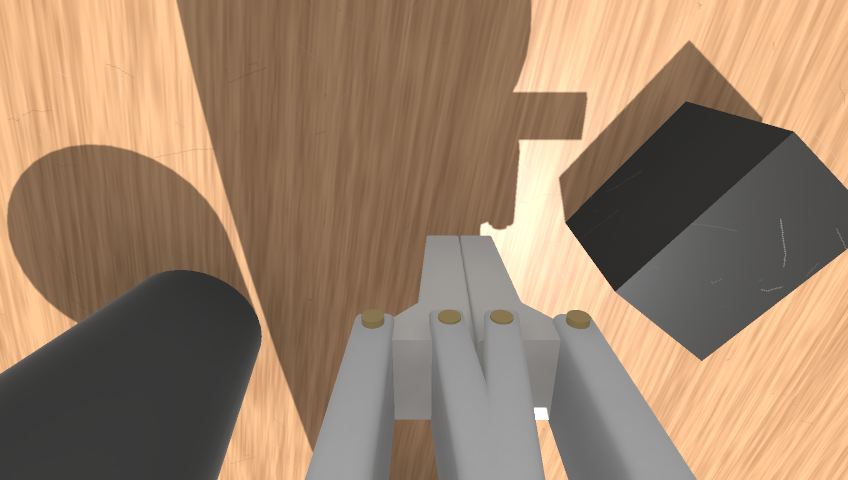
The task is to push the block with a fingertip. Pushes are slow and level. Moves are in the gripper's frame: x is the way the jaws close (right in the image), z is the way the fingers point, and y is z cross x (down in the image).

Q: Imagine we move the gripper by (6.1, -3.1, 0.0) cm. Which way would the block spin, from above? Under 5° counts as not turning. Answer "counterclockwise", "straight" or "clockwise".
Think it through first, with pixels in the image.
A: The push goes from (458, 266) to (685, 164).
In the image, it goes mostly right.
The center of mass is at (693, 223). Projected to the push's height, it's at (680, 213).
The push's line passes above the center of mass.
Pushing right, above the center of mass, turns it clockwise.
Answer: clockwise
